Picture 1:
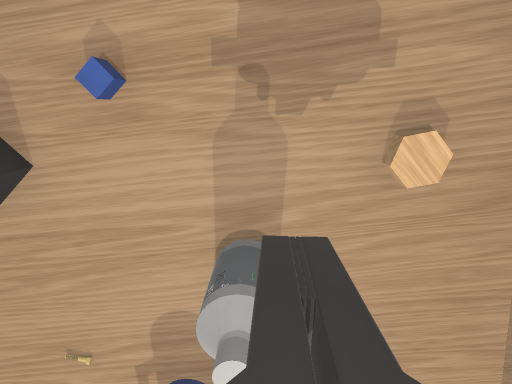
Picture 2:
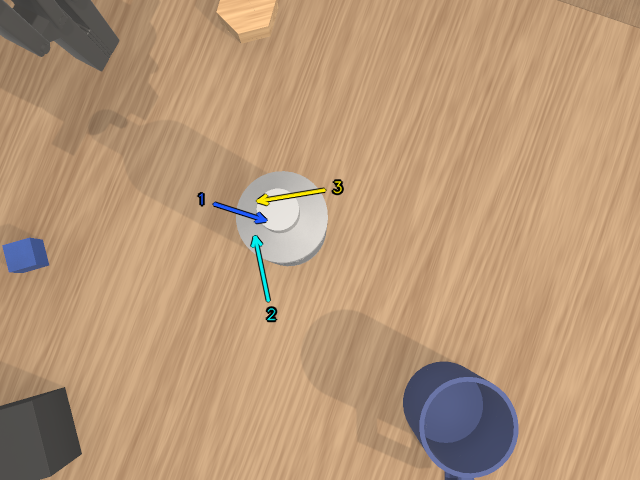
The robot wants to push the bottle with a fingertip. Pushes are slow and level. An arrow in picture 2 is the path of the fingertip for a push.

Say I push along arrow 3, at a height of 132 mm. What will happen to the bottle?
It starts to tip over.

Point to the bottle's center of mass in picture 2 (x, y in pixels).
(285, 222)
